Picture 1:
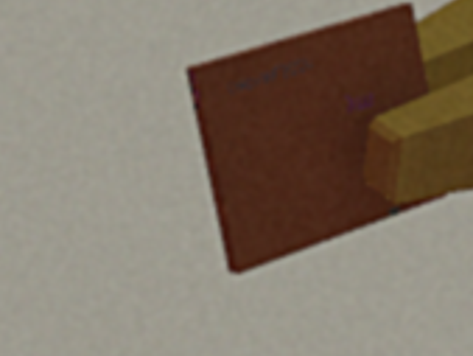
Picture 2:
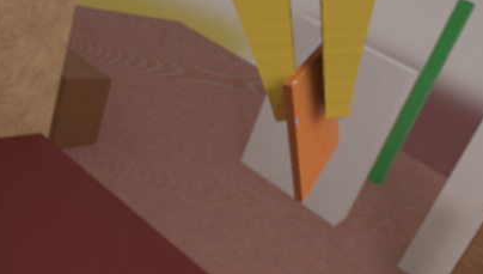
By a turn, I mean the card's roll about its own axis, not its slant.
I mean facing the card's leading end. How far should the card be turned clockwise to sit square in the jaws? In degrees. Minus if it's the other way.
+25.5
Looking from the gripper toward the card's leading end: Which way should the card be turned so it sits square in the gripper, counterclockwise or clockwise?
counterclockwise
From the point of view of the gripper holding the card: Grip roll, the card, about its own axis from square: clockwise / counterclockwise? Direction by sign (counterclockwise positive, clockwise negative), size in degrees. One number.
-25.5
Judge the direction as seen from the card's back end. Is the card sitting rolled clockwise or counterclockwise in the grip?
clockwise
